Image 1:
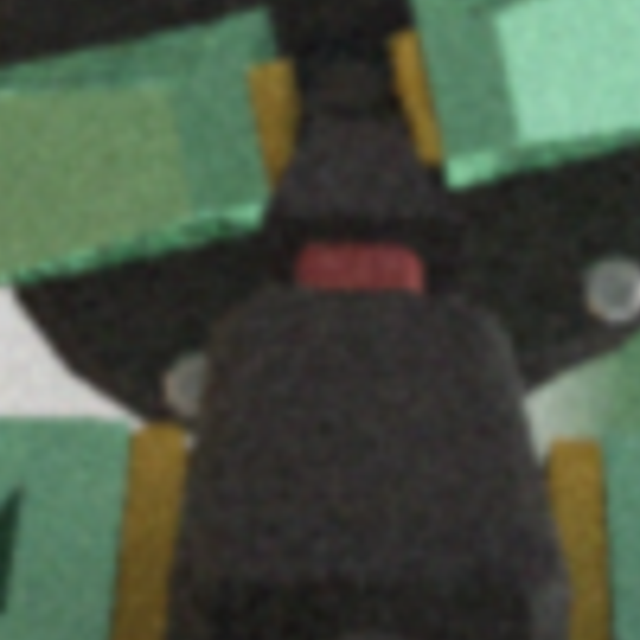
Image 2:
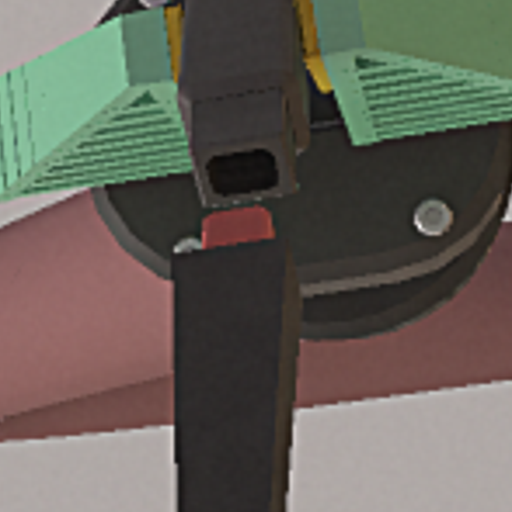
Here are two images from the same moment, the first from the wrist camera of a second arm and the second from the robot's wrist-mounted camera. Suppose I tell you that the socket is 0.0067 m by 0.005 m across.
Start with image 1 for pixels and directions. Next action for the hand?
It's lined up and straight, so guide it straight in.
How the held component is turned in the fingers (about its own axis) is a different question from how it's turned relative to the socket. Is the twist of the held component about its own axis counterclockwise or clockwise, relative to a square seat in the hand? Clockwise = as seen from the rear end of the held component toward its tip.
counterclockwise
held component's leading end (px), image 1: (357, 324)
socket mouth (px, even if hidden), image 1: (353, 372)
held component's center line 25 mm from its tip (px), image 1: (355, 213)
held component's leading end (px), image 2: (239, 227)
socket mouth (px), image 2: (242, 172)
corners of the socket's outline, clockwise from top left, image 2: (203, 157), (272, 146), (282, 187), (214, 198)
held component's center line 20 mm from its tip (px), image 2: (234, 387)
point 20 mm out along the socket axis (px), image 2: (240, 314)
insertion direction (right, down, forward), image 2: [-0.03, -0.53, 0.85]
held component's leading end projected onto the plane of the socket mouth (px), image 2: (240, 173)
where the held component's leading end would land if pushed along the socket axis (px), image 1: (359, 373)
